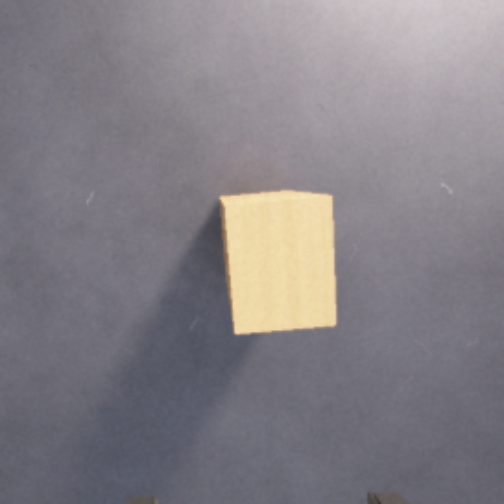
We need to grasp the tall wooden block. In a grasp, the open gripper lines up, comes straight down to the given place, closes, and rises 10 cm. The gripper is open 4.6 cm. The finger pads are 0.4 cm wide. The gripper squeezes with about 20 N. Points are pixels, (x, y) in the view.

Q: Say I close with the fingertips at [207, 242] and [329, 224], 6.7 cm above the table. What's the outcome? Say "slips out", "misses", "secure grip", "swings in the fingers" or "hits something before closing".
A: secure grip
